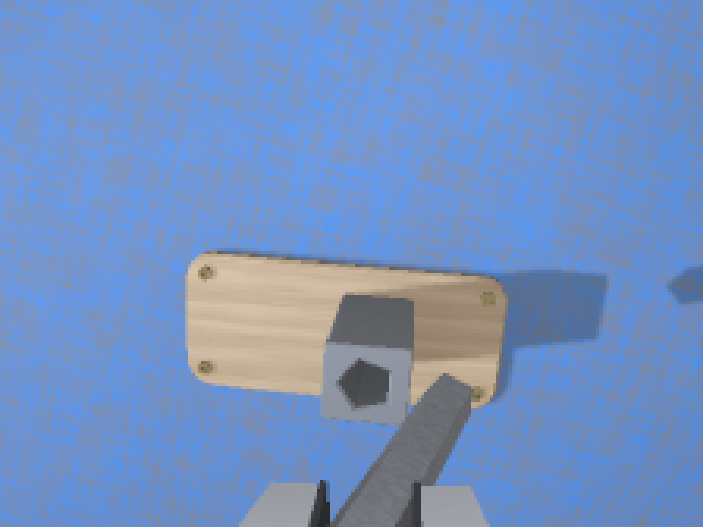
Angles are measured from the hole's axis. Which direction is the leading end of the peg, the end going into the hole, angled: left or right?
right
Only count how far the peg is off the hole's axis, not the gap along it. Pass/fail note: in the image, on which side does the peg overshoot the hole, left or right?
Right
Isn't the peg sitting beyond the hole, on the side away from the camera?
No
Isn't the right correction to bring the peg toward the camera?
No
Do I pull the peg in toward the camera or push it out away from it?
Push it out away from the camera, 3.7 mm.
